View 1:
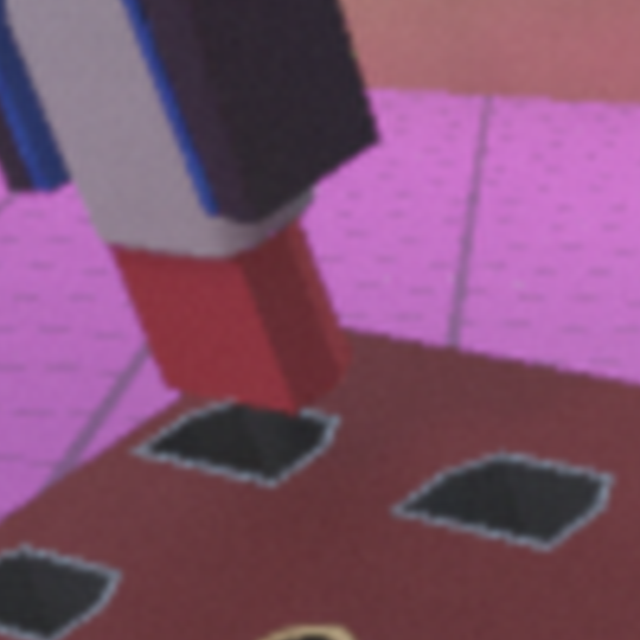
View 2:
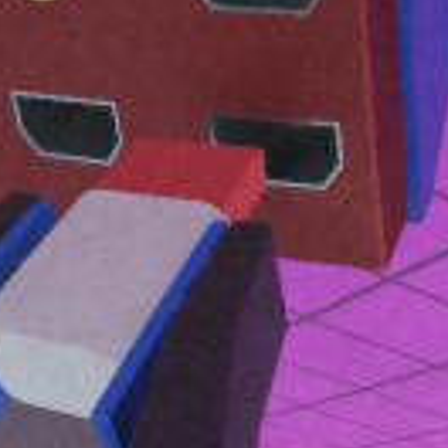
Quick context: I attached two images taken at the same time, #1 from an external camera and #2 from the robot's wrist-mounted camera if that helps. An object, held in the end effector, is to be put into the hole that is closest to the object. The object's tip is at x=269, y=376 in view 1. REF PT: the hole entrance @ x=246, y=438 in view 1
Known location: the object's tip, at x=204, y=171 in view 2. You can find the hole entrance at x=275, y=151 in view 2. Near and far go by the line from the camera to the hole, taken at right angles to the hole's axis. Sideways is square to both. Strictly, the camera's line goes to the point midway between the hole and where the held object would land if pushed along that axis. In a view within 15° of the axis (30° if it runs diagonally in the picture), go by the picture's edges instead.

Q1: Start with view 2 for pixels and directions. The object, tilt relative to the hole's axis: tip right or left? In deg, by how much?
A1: left, 1 deg

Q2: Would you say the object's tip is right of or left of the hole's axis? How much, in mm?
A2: left, 6.4 mm

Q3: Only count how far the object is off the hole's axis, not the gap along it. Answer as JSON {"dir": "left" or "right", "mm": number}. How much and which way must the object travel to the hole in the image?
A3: {"dir": "right", "mm": 6.4}
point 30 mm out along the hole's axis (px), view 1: x=137, y=149
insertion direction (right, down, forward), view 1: [0.27, 0.83, 0.48]
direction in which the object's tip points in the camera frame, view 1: [0.29, 0.84, 0.46]
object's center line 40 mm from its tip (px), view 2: x=73, y=357
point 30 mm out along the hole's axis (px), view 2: x=192, y=273
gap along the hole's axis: 8.0 mm
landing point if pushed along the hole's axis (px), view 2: x=226, y=144
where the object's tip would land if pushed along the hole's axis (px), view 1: x=297, y=452
